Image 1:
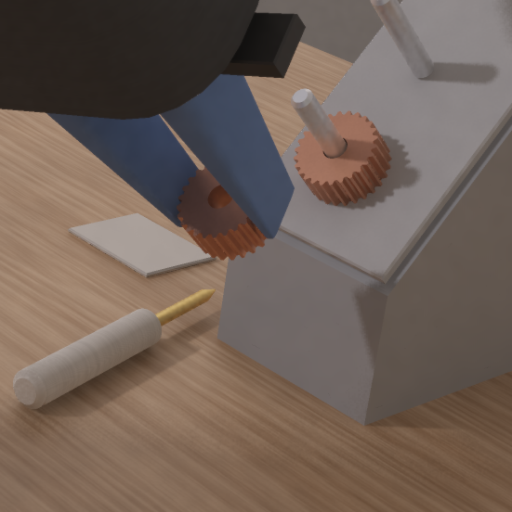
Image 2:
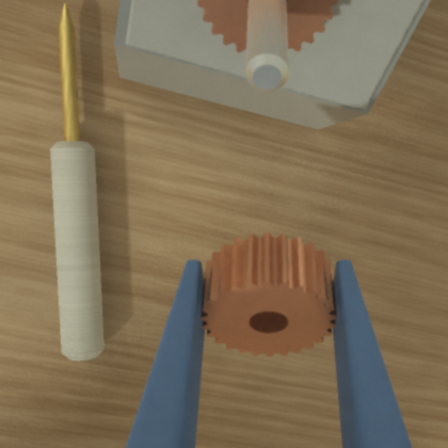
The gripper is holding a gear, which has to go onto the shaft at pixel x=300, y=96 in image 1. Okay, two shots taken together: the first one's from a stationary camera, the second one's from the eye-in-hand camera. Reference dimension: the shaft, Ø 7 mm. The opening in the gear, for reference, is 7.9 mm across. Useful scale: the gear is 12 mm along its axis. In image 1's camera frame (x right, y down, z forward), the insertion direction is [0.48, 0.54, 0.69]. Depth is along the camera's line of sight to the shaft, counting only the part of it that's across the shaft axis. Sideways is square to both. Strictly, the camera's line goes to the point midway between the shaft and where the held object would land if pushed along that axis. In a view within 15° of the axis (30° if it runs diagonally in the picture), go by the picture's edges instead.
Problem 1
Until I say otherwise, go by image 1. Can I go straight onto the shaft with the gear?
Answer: Not yet. Move the gear 34 mm to the right and 29 mm further from the camera. Then slide it straight on.
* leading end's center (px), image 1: (238,218)
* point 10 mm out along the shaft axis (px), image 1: (286,76)
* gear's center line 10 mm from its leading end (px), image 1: (223,199)
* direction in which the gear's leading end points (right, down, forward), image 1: [0.48, 0.54, 0.69]
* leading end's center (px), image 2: (268,274)
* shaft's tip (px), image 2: (267,77)
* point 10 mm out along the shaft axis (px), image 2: (267,116)
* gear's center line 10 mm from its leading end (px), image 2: (268,314)
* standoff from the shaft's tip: 5 mm
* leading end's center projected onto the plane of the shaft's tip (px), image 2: (268,257)
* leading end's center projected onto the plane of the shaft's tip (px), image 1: (245,227)
